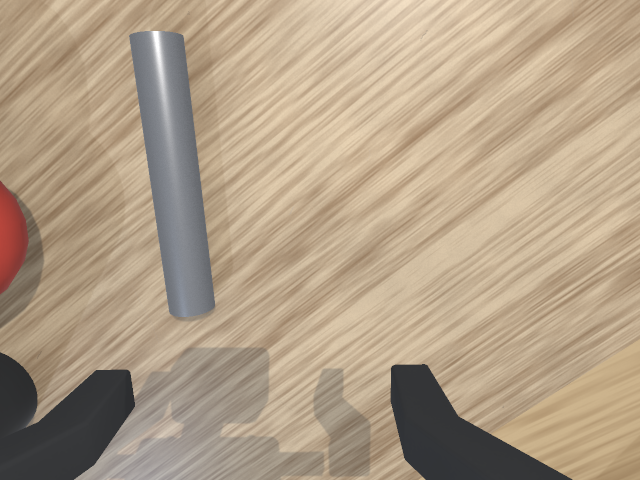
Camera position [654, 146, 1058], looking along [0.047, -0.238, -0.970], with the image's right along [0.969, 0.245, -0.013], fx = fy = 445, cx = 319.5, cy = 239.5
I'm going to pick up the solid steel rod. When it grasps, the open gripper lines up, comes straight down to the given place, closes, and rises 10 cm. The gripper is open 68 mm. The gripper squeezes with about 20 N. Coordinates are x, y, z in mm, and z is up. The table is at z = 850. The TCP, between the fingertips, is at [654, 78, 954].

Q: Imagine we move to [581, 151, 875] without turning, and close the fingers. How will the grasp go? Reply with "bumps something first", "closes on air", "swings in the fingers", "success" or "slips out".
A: closes on air

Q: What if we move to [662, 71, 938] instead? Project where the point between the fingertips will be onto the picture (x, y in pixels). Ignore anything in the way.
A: [290, 384]

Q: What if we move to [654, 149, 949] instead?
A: [328, 114]

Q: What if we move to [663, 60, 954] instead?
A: [279, 451]

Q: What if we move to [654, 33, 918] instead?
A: [248, 438]
